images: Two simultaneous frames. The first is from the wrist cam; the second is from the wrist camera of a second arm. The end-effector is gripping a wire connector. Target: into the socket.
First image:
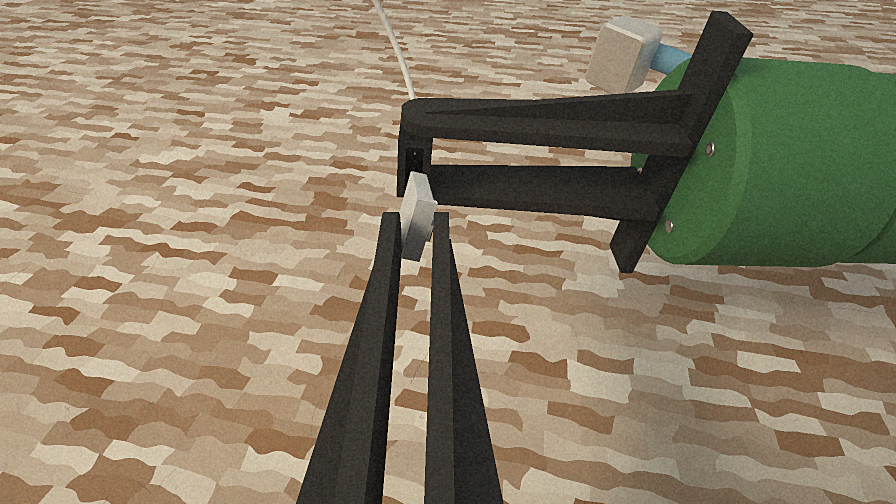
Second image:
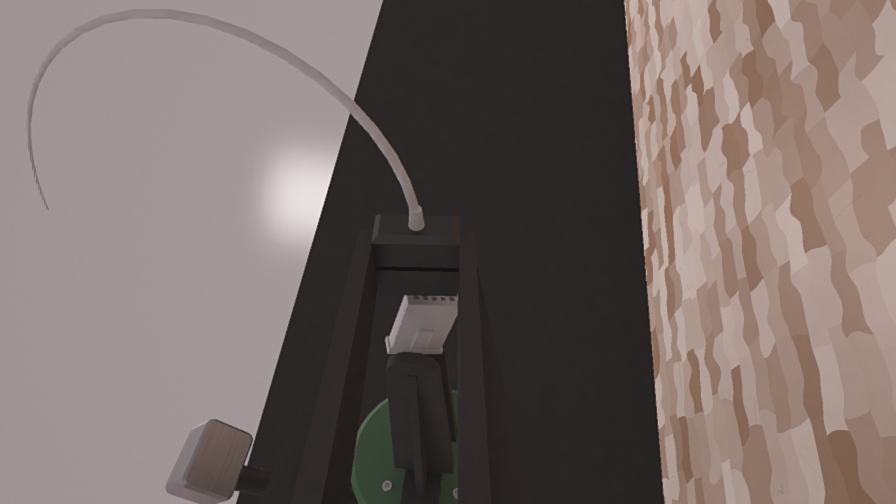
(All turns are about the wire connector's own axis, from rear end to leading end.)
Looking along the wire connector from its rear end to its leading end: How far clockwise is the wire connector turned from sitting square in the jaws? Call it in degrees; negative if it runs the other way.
+17

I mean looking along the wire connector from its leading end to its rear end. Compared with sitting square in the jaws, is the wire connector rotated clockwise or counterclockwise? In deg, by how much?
counterclockwise, 17°

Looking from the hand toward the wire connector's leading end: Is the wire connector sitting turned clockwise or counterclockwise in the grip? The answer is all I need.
clockwise

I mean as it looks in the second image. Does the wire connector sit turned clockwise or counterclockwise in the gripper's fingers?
counterclockwise
